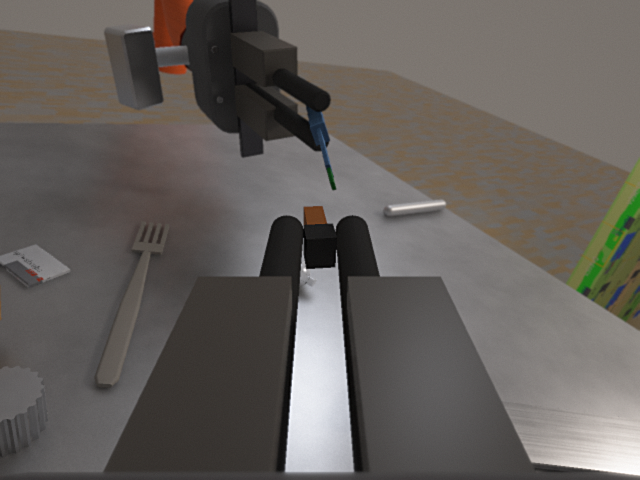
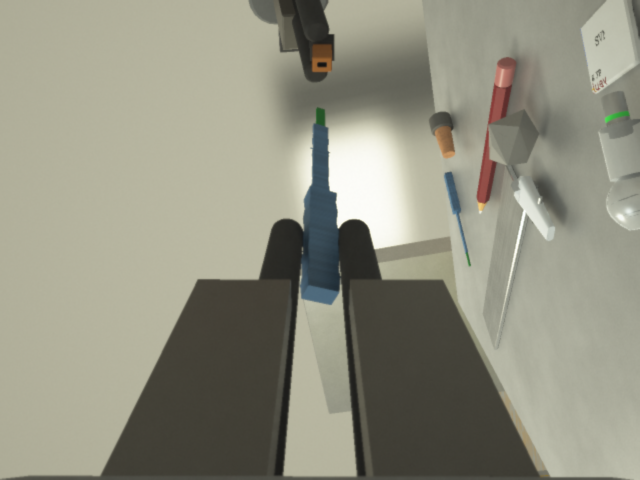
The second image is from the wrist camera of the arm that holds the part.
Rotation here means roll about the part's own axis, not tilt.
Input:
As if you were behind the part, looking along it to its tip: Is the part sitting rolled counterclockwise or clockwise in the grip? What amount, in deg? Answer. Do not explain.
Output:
clockwise, 20°
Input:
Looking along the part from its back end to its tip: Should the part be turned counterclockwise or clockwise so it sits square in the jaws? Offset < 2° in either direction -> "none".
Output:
counterclockwise
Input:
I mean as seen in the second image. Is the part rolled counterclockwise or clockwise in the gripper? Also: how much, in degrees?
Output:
clockwise, 20°
